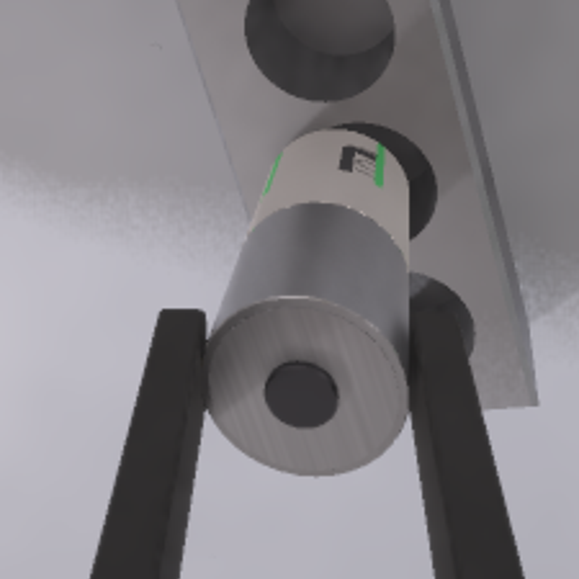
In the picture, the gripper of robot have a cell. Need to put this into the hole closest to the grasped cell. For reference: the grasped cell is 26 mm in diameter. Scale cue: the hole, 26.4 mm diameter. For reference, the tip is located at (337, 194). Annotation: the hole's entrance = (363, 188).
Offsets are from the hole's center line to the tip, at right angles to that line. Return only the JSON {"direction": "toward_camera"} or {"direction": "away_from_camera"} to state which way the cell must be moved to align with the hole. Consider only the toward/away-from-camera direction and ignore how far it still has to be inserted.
{"direction": "toward_camera"}

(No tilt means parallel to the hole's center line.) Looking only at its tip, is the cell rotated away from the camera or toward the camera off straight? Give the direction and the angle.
Away from the camera, 4°

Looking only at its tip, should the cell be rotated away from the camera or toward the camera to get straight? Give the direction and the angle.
Toward the camera, 4°

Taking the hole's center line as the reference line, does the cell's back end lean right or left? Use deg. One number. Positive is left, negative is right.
-2

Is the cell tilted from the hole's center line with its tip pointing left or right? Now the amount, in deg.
2 deg left

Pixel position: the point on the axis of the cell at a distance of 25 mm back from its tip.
(323, 273)

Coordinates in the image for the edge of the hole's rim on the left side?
(293, 169)

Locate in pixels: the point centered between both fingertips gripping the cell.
(307, 349)

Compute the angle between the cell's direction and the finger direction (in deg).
8

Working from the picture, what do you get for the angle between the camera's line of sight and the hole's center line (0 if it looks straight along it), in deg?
31

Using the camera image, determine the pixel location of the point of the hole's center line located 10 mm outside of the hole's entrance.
(357, 218)

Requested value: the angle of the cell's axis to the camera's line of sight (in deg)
28

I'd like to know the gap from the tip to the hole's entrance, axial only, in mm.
1

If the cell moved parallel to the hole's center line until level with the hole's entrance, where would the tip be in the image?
(338, 191)

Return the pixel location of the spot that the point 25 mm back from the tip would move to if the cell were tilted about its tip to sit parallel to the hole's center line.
(314, 280)

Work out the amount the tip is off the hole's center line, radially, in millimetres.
5
